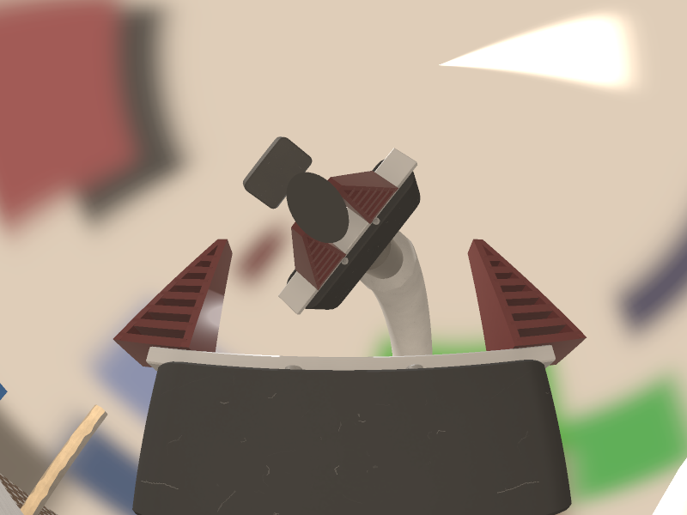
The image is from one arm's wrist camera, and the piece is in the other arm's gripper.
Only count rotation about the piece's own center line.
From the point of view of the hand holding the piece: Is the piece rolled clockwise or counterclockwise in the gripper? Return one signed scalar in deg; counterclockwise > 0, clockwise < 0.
17

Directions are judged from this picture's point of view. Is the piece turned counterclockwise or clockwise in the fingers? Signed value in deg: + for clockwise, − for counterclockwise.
17

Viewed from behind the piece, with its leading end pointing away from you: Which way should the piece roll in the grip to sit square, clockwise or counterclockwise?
clockwise

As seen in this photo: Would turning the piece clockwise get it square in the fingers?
no
